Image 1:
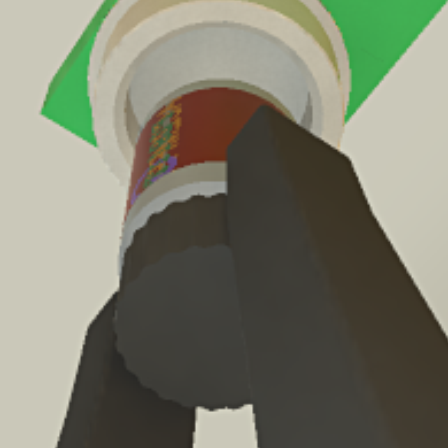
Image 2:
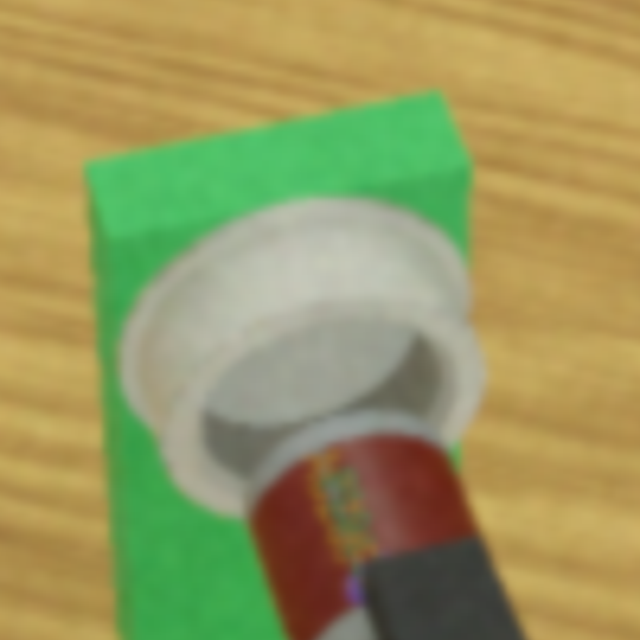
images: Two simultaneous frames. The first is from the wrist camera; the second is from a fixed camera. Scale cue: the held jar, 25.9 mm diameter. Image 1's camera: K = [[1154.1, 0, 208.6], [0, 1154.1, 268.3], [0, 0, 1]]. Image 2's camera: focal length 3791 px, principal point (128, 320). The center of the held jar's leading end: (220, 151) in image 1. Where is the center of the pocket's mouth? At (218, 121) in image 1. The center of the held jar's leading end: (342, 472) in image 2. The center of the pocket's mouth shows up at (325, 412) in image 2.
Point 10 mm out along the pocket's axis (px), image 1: (217, 149)
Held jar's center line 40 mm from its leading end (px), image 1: (216, 297)
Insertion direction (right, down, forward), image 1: [0.02, -0.55, 0.84]
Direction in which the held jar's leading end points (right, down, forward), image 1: [0.02, -0.54, 0.84]
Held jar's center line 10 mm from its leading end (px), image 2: (366, 536)
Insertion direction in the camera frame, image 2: [-0.23, -0.72, 0.65]
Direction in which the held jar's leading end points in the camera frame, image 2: [-0.24, -0.72, 0.65]
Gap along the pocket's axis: 9.7 mm
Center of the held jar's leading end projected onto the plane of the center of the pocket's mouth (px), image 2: (320, 413)
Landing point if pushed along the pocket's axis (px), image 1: (220, 123)
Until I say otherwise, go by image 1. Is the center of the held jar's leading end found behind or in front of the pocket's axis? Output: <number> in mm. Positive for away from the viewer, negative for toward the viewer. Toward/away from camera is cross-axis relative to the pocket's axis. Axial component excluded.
0.4
